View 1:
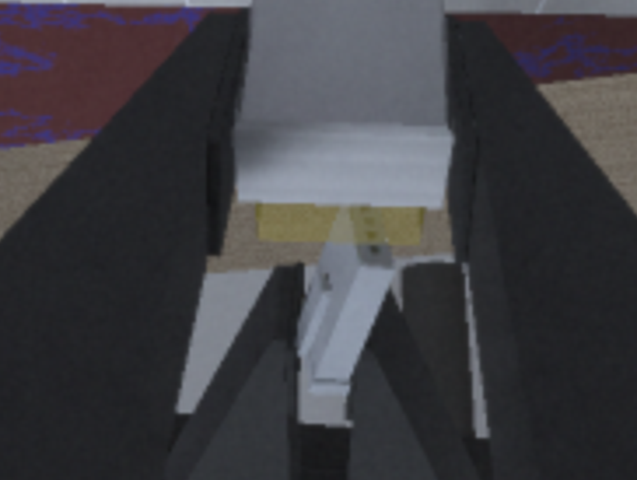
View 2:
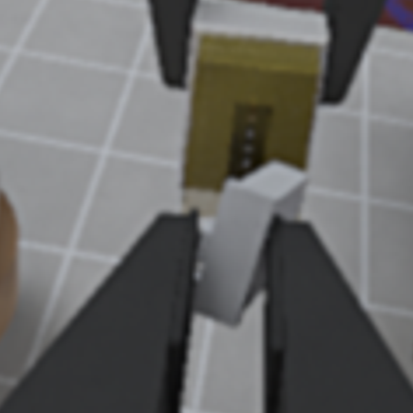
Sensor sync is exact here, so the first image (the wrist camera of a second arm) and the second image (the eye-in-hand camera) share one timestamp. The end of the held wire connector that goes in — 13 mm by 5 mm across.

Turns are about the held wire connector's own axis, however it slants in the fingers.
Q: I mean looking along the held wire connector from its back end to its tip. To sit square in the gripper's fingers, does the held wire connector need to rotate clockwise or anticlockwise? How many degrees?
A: Anticlockwise, 13.2°

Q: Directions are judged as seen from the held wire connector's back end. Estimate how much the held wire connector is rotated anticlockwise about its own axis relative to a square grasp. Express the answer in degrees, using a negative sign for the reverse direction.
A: -13.2

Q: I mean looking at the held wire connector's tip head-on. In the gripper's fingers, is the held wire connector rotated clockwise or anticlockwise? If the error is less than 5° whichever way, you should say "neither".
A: Anticlockwise
